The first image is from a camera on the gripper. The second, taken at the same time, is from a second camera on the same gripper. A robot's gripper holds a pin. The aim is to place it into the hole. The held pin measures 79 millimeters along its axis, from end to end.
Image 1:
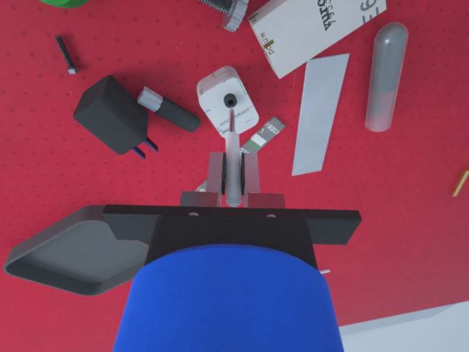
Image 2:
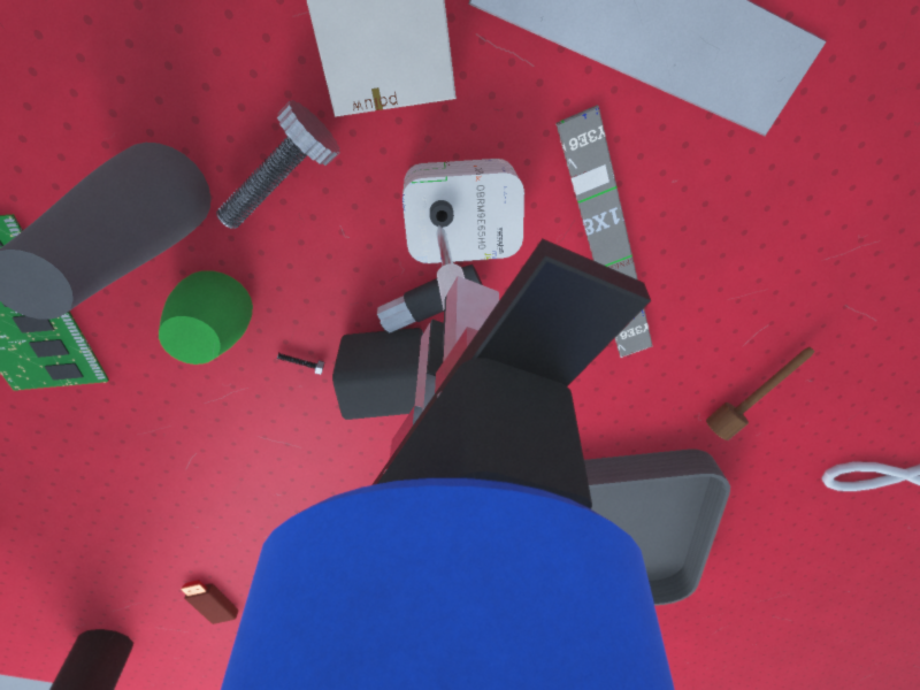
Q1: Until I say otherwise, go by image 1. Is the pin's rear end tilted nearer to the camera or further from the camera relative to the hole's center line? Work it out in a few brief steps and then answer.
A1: Tip at [231, 106]
50 mm back along its center line: [232, 161]
If it were straight, that would be at [247, 150]
The difference has a component of 7.1 px further from the camera
At about 1.27 px/mm, that's 7.1 / 1.27 = 5.6 mm
Its rear end leans asin(5.6 / 50) = 6° that way, so its tip points nearer to the camera
=> Further
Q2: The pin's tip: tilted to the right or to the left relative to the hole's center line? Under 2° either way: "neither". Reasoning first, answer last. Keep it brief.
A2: Tip at [231, 106]
50 mm back along its center line: [232, 161]
If it were straight, that would be at [247, 150]
The difference has a component of 18.2 px to the left
At about 1.7 px/mm, that's 18.2 / 1.7 = 10.7 mm
Its rear end leans asin(10.7 / 50) = 12° that way, so its tip points to the right
=> Right
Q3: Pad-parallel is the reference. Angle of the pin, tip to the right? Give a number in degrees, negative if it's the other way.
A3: -2
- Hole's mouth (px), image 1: [231, 102]
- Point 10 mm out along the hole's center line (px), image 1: [233, 109]
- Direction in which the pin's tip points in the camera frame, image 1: [-0.02, -0.81, 0.58]
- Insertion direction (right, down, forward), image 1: [-0.19, -0.69, 0.70]
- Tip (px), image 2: [439, 224]
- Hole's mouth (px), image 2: [441, 216]
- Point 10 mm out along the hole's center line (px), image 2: [442, 225]
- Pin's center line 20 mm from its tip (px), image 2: [446, 257]
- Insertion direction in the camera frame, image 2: [-0.06, -0.56, 0.83]
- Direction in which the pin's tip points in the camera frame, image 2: [-0.15, -0.72, 0.67]
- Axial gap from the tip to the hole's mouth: 7.7 mm
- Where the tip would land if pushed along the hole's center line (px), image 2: [438, 217]
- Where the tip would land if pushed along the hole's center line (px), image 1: [229, 101]
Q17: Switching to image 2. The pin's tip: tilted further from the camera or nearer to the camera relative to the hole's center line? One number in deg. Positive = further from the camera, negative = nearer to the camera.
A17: -13
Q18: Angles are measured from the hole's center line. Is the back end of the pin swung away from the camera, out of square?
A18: Yes
